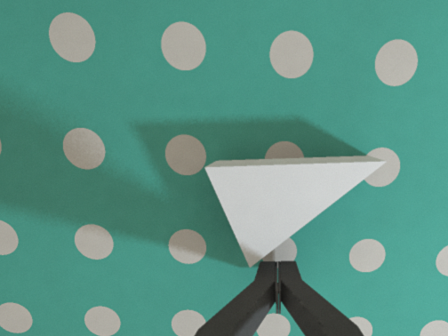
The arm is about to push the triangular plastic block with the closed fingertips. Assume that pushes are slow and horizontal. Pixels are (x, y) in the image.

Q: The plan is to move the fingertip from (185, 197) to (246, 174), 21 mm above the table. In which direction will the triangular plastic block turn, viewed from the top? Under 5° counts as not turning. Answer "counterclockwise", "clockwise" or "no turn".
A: clockwise

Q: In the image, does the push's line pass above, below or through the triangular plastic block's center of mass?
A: Above it

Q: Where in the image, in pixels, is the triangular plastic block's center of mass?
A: (279, 194)
